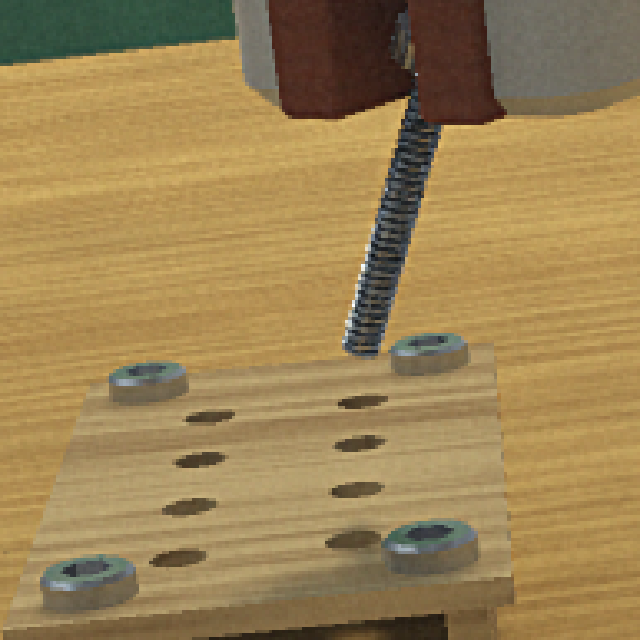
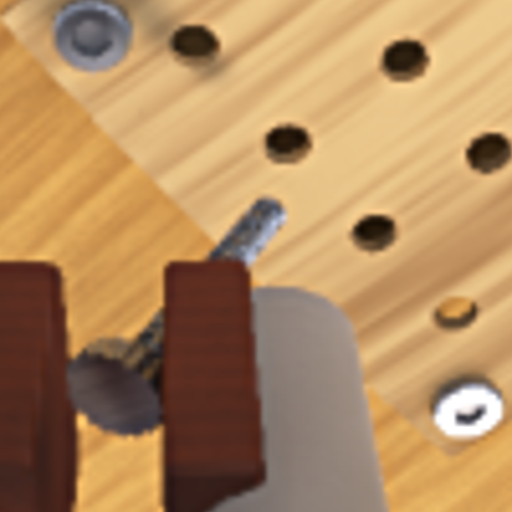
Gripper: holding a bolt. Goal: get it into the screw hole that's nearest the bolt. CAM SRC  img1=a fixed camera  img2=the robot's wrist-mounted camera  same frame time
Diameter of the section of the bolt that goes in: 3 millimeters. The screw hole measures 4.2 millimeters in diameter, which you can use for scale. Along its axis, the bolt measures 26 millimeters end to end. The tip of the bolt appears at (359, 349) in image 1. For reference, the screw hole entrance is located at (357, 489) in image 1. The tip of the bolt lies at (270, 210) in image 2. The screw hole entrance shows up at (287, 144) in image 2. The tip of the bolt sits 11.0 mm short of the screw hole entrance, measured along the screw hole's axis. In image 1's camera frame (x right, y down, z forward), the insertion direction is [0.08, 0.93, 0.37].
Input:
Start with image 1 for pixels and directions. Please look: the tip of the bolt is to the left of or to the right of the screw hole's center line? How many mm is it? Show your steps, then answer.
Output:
Leading end at (359, 349), screw hole at (357, 489)
Gap along the axis ≈ 11.0 mm
Pushed straight in, it lands at (378, 492)
Its miss has a component of 20.6 px to the right
Scale that way ≈ 13.43 px/mm
Offset = 20.6 / 13.43 = 1.5 mm
So: right, 1.5 mm
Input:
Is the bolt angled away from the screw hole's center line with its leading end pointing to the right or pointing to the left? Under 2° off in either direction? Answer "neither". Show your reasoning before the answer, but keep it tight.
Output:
Leading end at (359, 349)
10 mm back along its center line: (392, 233)
If it were straight, that would be at (342, 216)
The difference has a component of 46.5 px to the right
At about 13.93 px/mm, that's 46.5 / 13.93 = 3.3 mm
Its back end leans asin(3.3 / 10) = 19° that way, so its leading end points to the left
So: left
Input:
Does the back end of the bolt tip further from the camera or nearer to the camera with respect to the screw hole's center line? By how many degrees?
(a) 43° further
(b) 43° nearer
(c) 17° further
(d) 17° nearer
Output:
d
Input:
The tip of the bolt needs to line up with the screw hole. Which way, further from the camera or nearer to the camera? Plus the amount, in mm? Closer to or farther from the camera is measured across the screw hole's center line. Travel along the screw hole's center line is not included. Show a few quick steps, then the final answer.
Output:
Image 1: leading end at (359, 349), screw hole at (357, 489)
Image 2: leading end at (270, 210), screw hole at (287, 144)
Let g be the gap along the axis, d the offset away from image 1's camera, and s the offset to the right in image 1
s ≈ 1.5 mm
In image 1 it looks 10.2 mm out along the axis: 0.96 g + 0.29 d = 10.2
In image 2 it looks 5.2 mm out along the axis: 0.49 g + 0.72 d + 0.49 s = 5.2
Solving: g = 11.0 mm, d = -1.3 mm
So: further, 1.3 mm
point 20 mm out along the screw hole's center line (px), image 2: (305, 271)
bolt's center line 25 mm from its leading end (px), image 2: (120, 386)
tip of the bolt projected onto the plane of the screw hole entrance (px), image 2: (263, 145)
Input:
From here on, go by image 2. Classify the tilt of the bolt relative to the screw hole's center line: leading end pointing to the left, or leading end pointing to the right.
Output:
right
